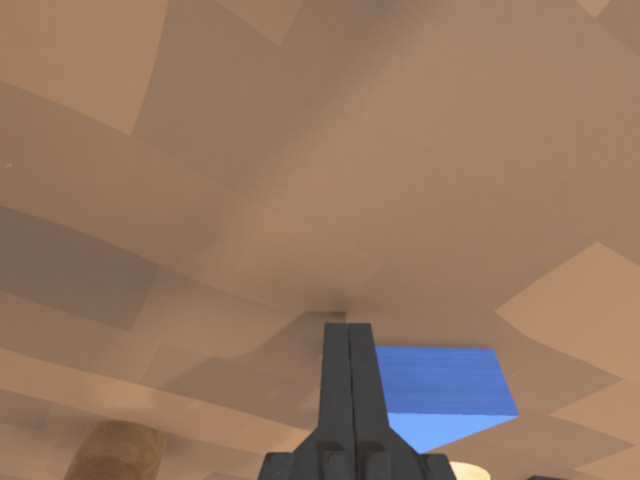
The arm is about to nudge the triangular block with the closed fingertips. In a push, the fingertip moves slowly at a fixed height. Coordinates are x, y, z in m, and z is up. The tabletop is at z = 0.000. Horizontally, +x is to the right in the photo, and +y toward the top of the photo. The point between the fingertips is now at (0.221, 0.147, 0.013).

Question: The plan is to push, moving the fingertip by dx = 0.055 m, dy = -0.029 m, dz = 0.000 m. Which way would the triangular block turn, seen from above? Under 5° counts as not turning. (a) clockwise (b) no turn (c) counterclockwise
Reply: a
